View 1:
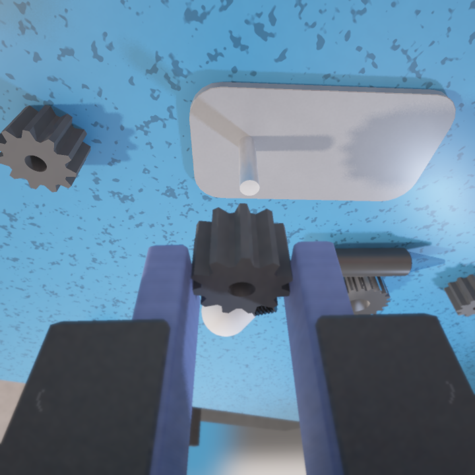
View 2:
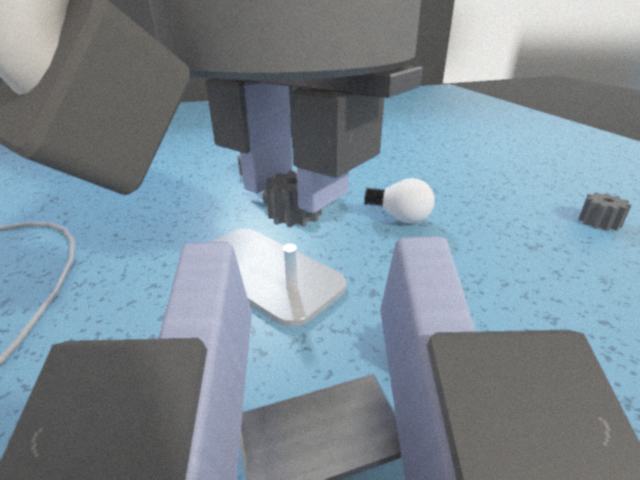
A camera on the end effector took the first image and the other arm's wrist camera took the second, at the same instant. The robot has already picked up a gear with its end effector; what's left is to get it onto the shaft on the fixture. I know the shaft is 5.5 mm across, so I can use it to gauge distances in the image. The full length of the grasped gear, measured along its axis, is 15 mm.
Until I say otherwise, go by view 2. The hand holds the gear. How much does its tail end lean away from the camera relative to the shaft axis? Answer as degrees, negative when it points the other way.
0

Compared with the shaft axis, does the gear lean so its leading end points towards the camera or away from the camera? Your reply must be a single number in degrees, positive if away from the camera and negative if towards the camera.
0

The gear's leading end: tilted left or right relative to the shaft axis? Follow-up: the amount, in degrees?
0°

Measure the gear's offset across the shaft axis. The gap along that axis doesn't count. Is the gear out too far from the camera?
No

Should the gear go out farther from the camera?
Yes

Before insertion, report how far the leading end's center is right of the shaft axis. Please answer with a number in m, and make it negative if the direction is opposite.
0.0030

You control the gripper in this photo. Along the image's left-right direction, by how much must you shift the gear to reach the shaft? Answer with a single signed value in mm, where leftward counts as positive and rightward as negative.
+3.0 mm
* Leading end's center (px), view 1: (240, 236)
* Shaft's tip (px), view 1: (249, 188)
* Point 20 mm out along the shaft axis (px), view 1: (253, 243)
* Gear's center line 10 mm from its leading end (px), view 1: (240, 270)
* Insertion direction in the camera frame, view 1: [-0.01, -0.76, 0.65]
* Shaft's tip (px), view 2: (289, 247)
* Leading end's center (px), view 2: (294, 214)
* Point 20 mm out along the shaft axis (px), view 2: (287, 206)
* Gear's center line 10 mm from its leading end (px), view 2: (293, 192)
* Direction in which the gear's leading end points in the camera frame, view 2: [0.03, 0.86, 0.51]
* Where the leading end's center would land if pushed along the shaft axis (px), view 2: (296, 248)
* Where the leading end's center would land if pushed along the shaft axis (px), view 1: (238, 191)
